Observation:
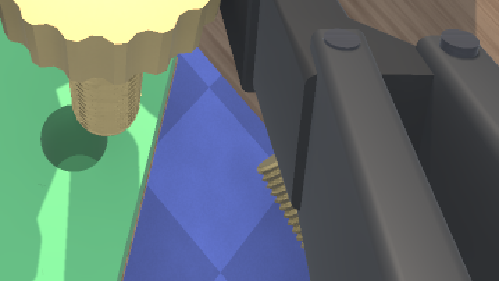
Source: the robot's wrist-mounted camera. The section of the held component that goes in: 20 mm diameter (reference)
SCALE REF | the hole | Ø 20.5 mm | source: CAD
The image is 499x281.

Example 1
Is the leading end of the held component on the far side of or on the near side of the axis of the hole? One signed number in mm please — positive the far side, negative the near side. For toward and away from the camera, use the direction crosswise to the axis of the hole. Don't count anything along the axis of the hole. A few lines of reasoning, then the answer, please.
Tip at [105, 104], hole at [74, 137]
Gap along the axis ≈ 12.8 mm
Pushed straight in, it lands at [105, 118]
Its miss has a component of 17.2 px to the far side
Scale that way ≈ 3.25 px/mm
Offset = 17.2 / 3.25 = 5.3 mm
Answer: 5.3
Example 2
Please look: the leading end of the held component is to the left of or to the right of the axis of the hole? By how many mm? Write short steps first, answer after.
Tip at [105, 104], hole at [74, 137]
Gap along the axis ≈ 12.8 mm
Pushed straight in, it lands at [105, 118]
Its miss has a component of 32.9 px right
Scale that way ≈ 3.26 px/mm
Offset = 32.9 / 3.26 = 10.1 mm
Answer: Right, 10.1 mm
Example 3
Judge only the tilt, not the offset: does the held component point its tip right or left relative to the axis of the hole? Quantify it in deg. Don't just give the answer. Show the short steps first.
Tip at [105, 104]
50 mm back along its center line: [105, 33]
If it were straight, that would be at [105, 33]
The difference has a component of 0.0 px left
At about 4.18 px/mm, that's 0.0 / 4.18 = 0.0 mm
Its back end leans asin(0.0 / 50) = 0° that way
Answer: 0°
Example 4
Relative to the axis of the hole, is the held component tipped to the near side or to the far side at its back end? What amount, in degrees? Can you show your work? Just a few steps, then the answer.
Tip at [105, 104]
50 mm back along its center line: [105, 33]
If it were straight, that would be at [105, 33]
The difference has a component of 0.0 px to the far side
At about 3.87 px/mm, that's 0.0 / 3.87 = 0.0 mm
Its back end leans asin(0.0 / 50) = 0° that way
Answer: 0°
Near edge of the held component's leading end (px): [108, 134]
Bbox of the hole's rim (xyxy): [40, 104, 107, 171]
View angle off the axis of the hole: 17°
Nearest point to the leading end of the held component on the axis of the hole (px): [72, 124]
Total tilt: 0°
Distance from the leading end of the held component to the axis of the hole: 11.4 mm
